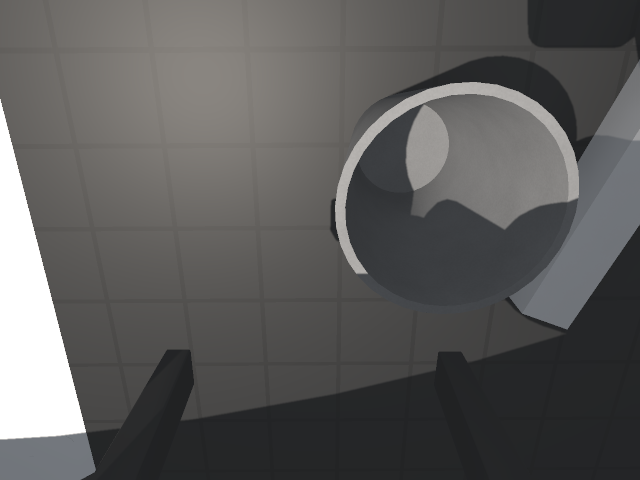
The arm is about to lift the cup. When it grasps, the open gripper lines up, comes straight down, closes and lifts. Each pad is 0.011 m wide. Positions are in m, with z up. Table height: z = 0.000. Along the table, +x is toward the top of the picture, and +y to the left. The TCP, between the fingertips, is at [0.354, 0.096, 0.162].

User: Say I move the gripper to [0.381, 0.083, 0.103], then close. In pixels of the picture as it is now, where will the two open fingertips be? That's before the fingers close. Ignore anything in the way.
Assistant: [262, 199] and [441, 201]

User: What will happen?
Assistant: It's held firmly, and lifts cleanly.
